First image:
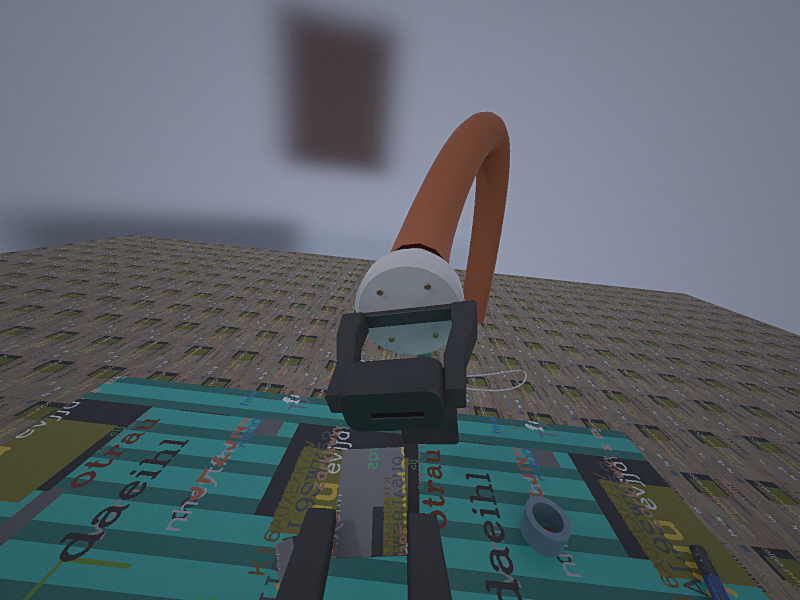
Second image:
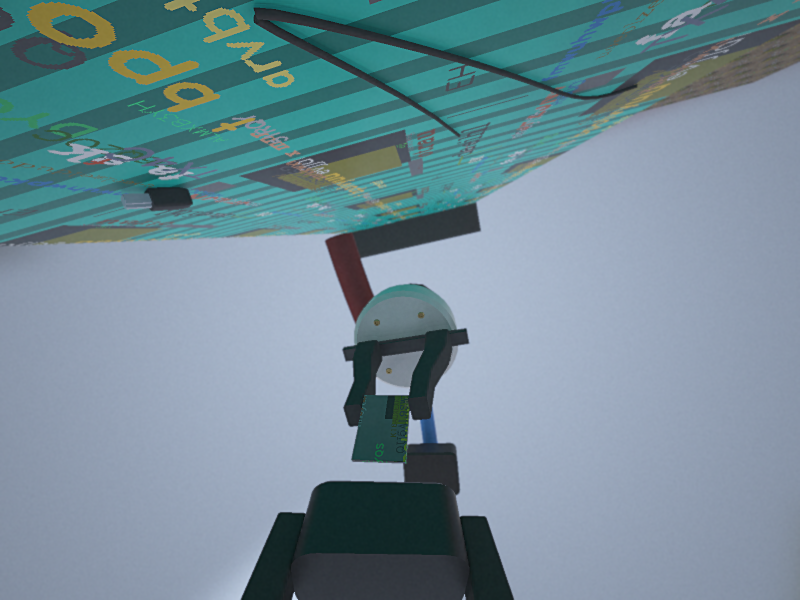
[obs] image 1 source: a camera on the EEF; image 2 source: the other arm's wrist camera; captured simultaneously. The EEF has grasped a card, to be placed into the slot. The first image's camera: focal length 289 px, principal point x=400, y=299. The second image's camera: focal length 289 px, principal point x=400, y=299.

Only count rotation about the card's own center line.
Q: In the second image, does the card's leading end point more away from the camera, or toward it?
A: toward
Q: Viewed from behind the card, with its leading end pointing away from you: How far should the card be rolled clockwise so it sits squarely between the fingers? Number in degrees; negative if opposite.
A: 7
